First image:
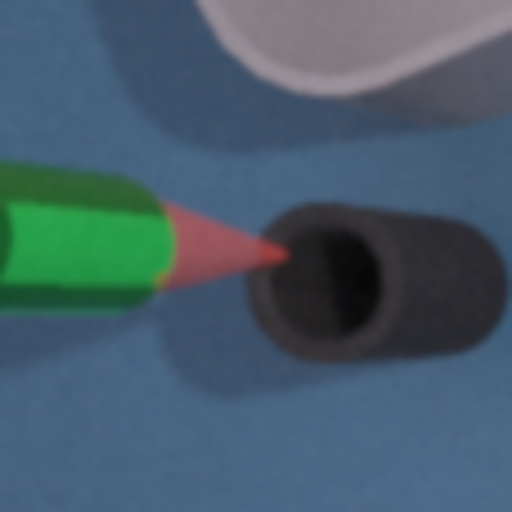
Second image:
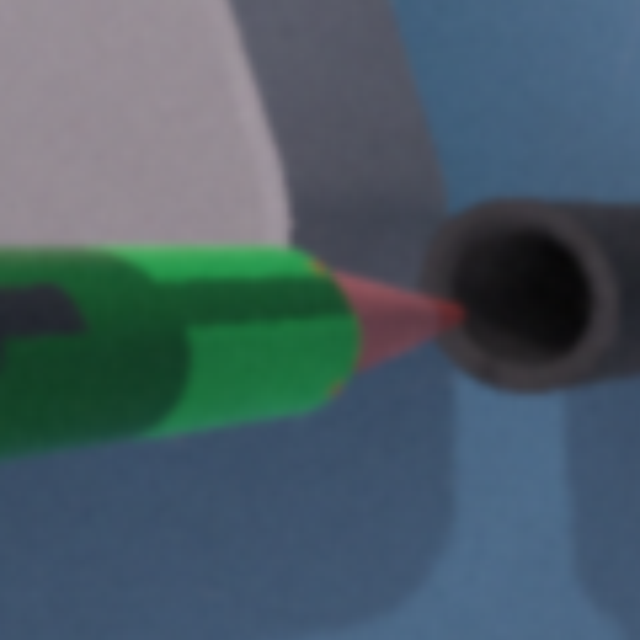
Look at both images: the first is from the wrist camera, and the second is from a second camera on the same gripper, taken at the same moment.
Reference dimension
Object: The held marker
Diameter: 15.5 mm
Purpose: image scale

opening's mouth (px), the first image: (322, 283)
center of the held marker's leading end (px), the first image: (280, 255)
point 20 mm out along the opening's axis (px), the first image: (236, 280)
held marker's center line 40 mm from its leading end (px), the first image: (71, 241)
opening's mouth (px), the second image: (517, 297)
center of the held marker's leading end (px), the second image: (458, 314)
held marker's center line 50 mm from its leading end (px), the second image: (160, 339)
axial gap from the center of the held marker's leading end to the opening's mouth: 5.8 mm
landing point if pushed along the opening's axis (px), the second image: (483, 312)
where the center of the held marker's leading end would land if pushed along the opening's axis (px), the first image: (304, 256)
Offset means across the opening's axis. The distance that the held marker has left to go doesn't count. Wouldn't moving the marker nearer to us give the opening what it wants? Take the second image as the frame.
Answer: Yes
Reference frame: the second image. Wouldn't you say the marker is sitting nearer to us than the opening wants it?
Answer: No
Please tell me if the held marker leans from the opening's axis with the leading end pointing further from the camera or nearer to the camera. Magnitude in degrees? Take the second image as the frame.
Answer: 0 deg
